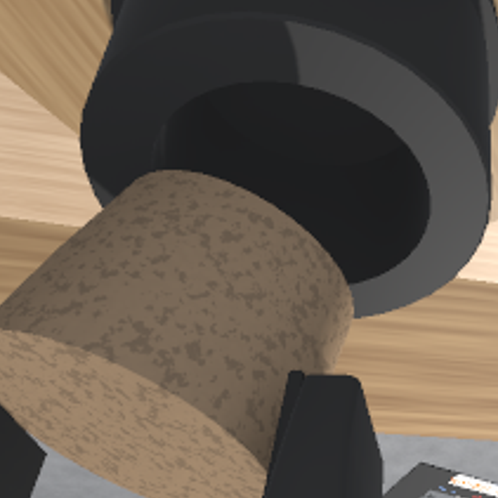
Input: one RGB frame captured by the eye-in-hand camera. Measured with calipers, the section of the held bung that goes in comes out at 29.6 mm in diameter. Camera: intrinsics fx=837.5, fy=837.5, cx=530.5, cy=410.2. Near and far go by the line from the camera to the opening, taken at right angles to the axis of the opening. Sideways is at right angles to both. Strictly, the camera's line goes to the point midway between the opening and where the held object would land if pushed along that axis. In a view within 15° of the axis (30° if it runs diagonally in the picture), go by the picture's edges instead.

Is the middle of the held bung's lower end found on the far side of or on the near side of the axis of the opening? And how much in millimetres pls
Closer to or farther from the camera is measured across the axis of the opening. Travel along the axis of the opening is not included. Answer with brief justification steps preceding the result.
Leading end at (240, 268), opening at (295, 198)
Gap along the axis ≈ 7.6 mm
Pushed straight in, it lands at (250, 219)
Its miss has a component of 30.6 px to the far side
Scale that way ≈ 6.29 px/mm
Offset = 30.6 / 6.29 = 4.9 mm
Final answer: 4.9 mm to the far side
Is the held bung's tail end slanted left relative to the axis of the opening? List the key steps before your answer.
Leading end at (240, 268)
20 mm back along its center line: (142, 413)
If it were straight, that would be at (210, 420)
The difference has a component of 70.1 px left
At about 11.05 px/mm, that's 70.1 / 11.05 = 6.3 mm
Its tail end leans asin(6.3 / 20) = 18° that way, so its leading end points right
Final answer: Yes
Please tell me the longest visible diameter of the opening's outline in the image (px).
284
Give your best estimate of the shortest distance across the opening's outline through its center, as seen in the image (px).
198
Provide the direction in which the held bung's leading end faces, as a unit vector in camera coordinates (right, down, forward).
[0.30, -0.80, 0.52]
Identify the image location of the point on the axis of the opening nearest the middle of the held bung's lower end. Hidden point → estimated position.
(288, 247)
